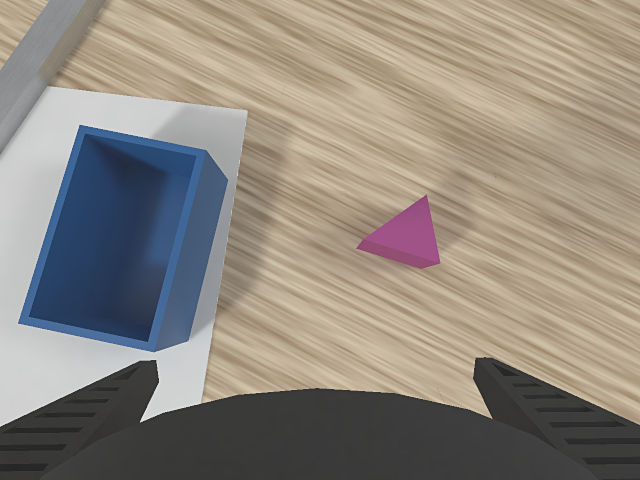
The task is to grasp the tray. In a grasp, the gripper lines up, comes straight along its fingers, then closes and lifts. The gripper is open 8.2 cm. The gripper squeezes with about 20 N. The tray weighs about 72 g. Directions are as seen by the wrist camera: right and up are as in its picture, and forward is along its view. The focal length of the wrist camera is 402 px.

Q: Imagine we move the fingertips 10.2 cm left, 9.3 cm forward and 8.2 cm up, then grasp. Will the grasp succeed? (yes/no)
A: no

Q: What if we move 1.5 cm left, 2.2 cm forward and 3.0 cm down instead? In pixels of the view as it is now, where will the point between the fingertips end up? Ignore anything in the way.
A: (268, 442)

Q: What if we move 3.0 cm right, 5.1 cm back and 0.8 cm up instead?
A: (540, 435)

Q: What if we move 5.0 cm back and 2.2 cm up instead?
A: (313, 326)

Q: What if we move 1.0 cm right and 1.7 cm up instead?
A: (353, 305)

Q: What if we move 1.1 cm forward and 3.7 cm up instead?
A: (316, 227)

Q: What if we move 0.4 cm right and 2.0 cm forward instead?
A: (328, 349)

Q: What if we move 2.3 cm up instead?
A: (316, 281)

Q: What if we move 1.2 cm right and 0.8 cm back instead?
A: (366, 380)
